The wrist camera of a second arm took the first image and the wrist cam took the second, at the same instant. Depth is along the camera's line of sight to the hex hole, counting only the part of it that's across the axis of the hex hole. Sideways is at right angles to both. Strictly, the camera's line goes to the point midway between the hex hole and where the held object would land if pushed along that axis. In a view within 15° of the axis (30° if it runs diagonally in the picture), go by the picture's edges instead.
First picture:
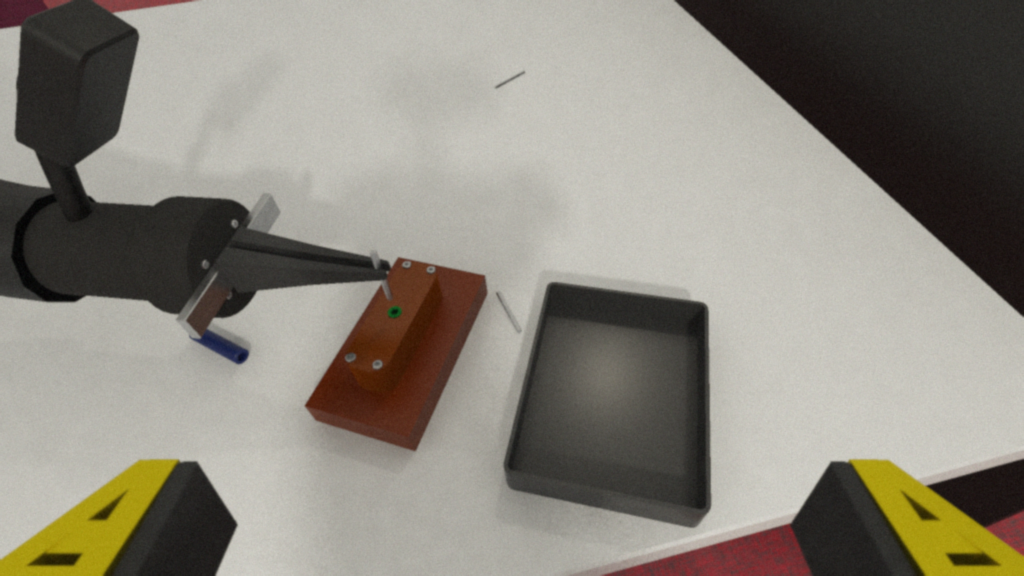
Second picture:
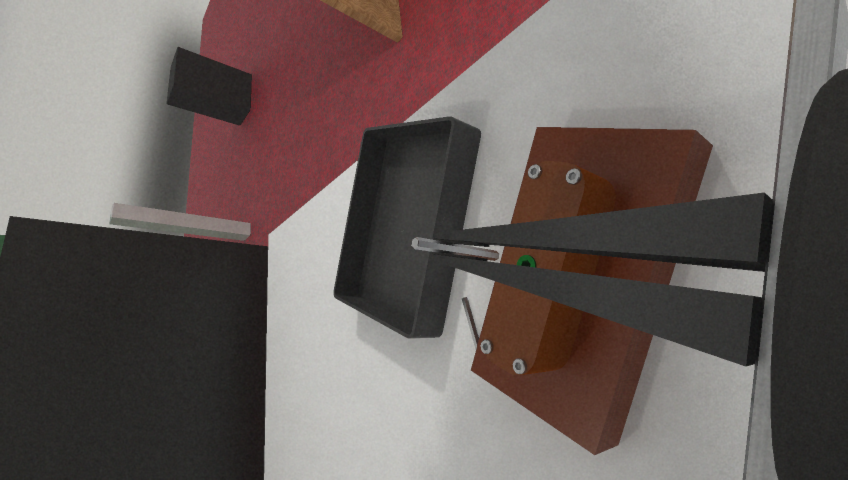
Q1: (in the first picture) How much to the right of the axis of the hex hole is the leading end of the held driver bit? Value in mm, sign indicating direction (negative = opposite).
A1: +1

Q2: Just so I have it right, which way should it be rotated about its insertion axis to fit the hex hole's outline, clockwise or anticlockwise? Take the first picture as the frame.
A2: Clockwise

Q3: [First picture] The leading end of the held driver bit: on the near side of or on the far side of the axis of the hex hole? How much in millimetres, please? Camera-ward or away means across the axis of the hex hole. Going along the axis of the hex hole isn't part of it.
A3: Near side, 3 mm
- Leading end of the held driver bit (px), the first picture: (390, 298)
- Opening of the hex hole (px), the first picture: (394, 311)
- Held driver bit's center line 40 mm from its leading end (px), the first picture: (373, 253)
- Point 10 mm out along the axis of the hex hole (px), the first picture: (390, 302)
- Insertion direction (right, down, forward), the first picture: [0.05, 0.64, 0.77]
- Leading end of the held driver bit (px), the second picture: (495, 255)
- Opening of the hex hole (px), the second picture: (525, 265)
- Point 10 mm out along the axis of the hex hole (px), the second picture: (510, 263)
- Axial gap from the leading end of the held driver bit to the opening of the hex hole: 17 mm
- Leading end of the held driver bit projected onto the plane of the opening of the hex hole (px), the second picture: (521, 259)
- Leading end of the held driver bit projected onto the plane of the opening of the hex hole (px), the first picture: (396, 314)

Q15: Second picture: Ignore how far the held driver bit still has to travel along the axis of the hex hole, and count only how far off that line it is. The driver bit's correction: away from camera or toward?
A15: Toward the camera.
